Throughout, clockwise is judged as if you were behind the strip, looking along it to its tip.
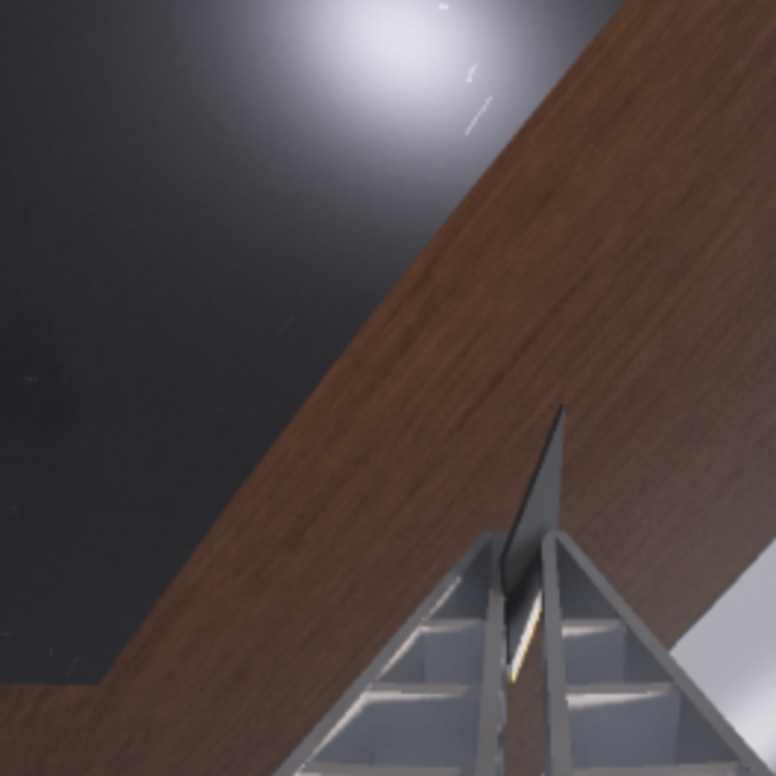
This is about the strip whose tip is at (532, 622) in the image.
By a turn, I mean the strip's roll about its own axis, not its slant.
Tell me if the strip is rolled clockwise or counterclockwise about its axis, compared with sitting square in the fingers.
clockwise
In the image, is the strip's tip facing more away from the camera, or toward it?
away
